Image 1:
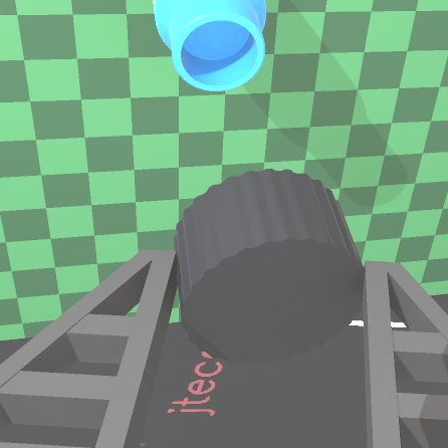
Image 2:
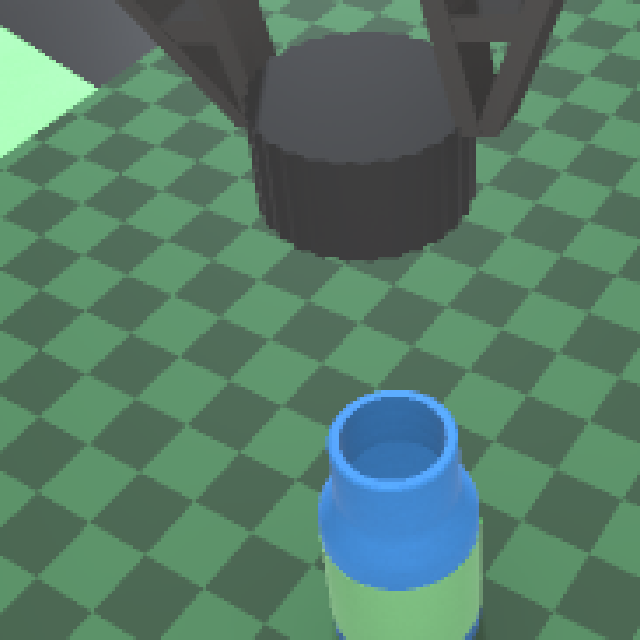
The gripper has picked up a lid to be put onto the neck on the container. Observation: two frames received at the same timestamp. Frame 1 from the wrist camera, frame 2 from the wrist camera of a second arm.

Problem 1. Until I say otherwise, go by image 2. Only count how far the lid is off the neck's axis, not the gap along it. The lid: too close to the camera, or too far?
Too close
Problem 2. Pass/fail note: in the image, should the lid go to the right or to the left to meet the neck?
To the right
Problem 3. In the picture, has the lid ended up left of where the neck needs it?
Yes
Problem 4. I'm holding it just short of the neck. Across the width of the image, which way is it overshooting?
To the left.
